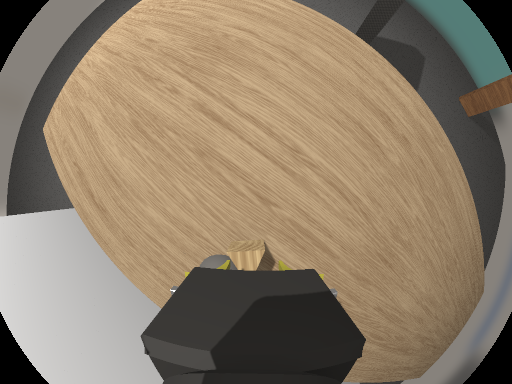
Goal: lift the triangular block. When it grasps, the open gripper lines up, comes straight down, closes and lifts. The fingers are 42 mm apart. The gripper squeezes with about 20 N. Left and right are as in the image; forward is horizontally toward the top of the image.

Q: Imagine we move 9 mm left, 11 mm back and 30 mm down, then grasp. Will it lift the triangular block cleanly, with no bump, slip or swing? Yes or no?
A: Yes

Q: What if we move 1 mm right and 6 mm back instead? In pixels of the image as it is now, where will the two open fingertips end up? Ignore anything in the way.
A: [232, 268] and [279, 269]

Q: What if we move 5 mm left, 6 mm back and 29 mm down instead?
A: [229, 256] and [270, 257]
